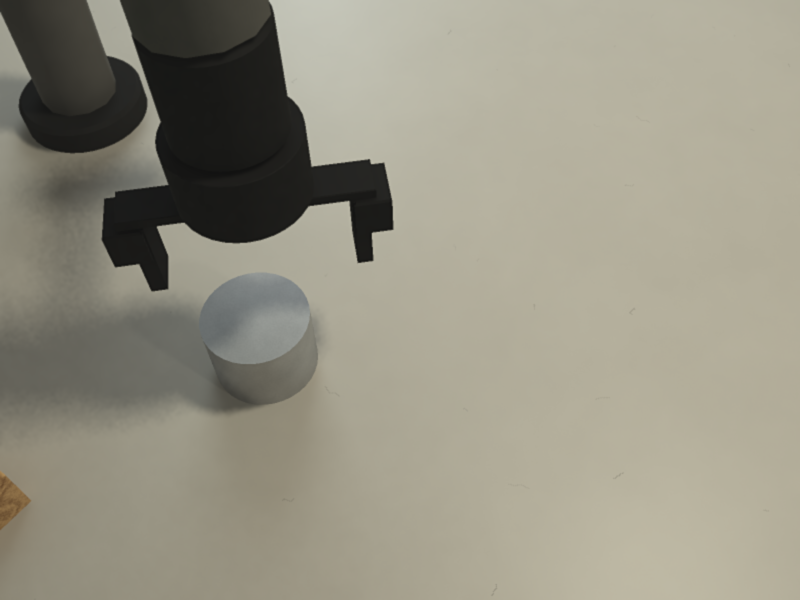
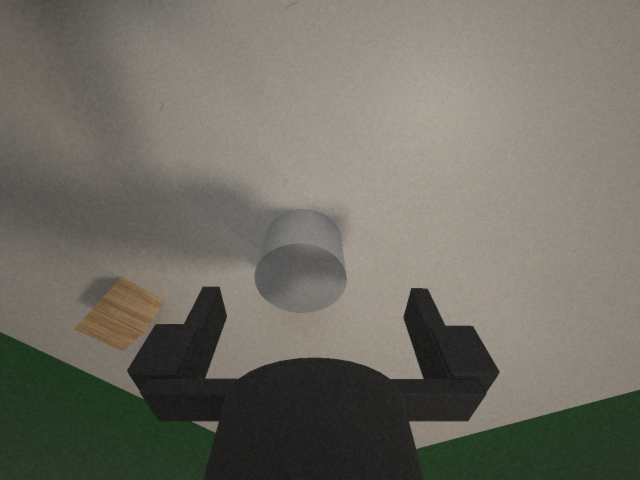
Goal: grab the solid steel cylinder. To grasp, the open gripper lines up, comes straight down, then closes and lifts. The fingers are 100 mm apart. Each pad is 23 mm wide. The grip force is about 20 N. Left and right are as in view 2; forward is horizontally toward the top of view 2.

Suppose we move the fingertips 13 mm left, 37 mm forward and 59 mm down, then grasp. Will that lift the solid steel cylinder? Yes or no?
No

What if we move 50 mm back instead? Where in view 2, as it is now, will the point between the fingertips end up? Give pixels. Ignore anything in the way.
[316, 357]

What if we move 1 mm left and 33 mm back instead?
[314, 341]

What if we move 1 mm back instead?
[315, 304]

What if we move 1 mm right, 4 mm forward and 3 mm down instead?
[318, 294]
